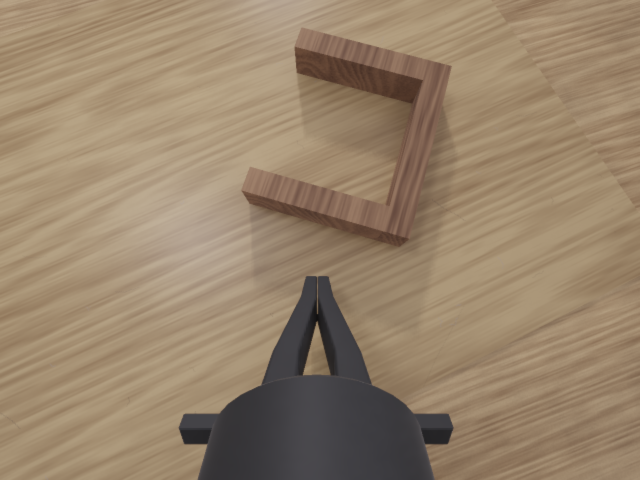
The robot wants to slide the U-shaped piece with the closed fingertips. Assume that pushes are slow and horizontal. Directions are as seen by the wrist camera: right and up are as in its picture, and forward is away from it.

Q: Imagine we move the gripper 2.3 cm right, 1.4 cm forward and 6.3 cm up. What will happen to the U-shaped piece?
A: It slides along with almost no turn.

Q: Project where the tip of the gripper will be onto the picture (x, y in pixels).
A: (355, 183)

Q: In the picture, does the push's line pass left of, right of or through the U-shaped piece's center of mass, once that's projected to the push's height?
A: Through it
